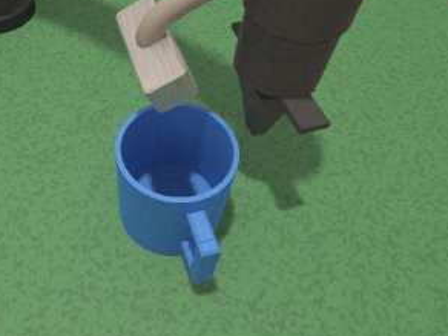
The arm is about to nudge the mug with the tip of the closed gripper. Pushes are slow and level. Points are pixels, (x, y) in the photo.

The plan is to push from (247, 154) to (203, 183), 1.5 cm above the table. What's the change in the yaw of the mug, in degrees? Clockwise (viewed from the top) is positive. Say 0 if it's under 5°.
0

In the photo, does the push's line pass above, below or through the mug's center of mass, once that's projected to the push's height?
Through it

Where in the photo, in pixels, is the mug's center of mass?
(175, 191)

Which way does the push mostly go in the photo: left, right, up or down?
left
